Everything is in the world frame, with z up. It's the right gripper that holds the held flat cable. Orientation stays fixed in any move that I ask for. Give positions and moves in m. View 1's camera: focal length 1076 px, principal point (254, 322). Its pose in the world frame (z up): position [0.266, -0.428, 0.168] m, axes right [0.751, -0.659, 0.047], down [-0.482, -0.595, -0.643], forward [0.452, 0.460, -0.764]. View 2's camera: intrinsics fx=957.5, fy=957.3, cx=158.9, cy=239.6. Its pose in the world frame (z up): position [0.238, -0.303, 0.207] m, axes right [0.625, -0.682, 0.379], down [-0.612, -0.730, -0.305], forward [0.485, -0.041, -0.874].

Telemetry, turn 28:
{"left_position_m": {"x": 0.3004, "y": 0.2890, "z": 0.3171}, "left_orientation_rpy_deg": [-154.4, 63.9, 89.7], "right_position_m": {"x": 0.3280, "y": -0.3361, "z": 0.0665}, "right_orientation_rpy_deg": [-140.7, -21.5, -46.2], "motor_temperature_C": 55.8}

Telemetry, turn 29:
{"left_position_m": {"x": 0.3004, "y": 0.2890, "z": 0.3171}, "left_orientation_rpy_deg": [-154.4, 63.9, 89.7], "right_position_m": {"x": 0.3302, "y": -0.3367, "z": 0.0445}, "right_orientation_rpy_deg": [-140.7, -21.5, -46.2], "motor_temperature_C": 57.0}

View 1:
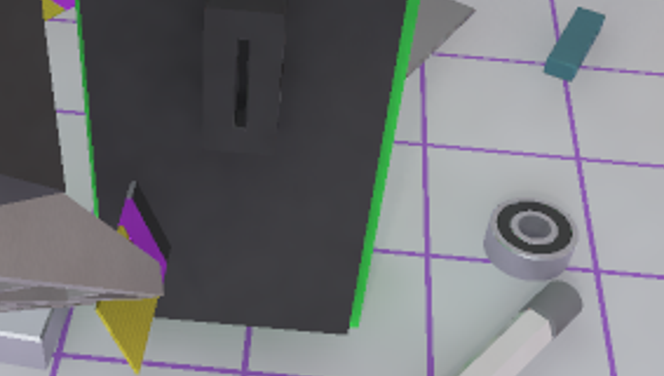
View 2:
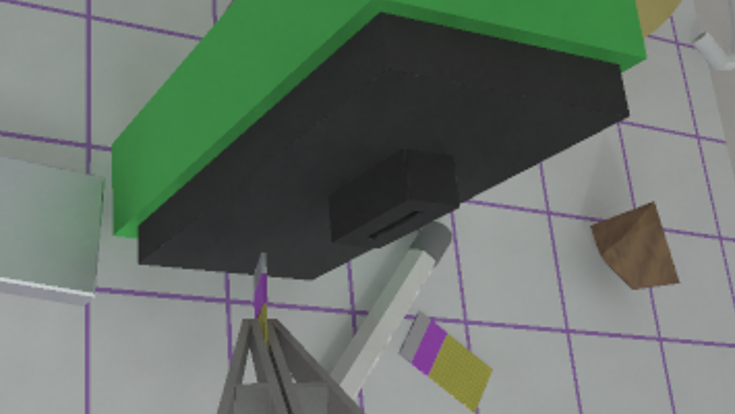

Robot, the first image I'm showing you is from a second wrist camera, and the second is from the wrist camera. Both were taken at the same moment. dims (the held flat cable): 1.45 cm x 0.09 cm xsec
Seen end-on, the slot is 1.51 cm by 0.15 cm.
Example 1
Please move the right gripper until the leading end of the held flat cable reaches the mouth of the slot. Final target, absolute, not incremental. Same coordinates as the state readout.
{"x": 0.3401, "y": -0.3456, "z": 0.0707}

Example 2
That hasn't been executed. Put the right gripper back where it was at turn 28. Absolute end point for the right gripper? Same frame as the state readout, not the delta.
{"x": 0.3280, "y": -0.3361, "z": 0.0665}

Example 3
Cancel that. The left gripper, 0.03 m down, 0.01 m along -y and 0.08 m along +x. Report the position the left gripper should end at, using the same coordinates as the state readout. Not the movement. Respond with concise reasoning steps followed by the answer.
Now at {"x": 0.3004, "y": 0.2890, "z": 0.3171}
Move by {"x": 0.0800, "y": -0.0100, "z": -0.0300}
x: 0.3004 + 0.0800 = 0.3804
y: 0.2890 - 0.0100 = 0.2790
z: 0.3171 - 0.0300 = 0.2871
Answer: {"x": 0.3804, "y": 0.2790, "z": 0.2871}
